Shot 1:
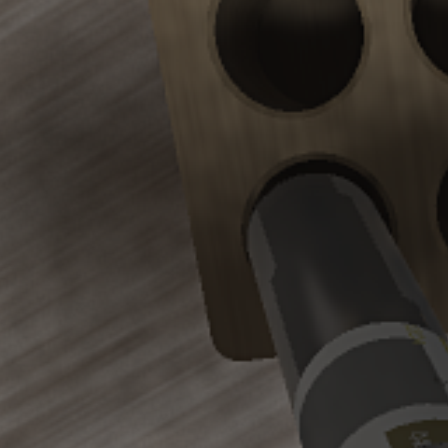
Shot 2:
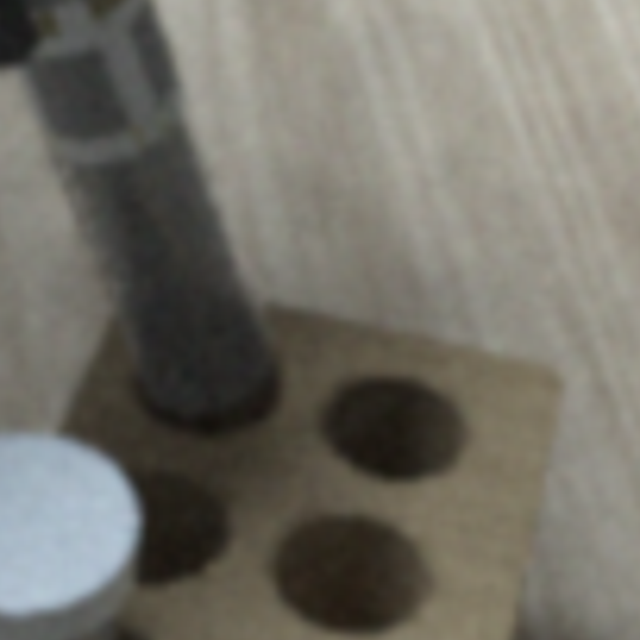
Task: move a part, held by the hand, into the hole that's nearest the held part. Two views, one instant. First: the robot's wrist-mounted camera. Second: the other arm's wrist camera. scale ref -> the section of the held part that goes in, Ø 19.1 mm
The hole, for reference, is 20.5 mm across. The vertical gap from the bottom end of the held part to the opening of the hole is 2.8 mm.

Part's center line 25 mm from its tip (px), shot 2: [165, 246]
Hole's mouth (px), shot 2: [208, 379]
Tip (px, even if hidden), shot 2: [209, 362]
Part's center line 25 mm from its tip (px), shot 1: [342, 306]
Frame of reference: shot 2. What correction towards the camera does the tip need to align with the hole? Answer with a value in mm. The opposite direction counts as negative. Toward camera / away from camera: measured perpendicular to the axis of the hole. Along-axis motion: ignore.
+0.6
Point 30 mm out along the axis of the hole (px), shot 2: [220, 219]
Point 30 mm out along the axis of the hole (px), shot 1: [301, 262]
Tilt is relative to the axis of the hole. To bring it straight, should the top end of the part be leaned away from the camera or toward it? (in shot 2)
Lean it 7 degrees away from the camera.
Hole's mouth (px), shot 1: [319, 233]
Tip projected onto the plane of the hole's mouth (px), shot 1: [316, 235]
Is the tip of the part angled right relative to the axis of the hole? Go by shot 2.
Yes
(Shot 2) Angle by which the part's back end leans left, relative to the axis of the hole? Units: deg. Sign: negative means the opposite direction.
+17
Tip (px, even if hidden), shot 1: [314, 237]
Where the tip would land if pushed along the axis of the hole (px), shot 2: [208, 376]
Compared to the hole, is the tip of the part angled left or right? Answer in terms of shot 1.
Left.
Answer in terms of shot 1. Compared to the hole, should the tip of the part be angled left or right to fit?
Right.
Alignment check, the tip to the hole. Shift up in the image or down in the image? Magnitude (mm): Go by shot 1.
0.2 mm up
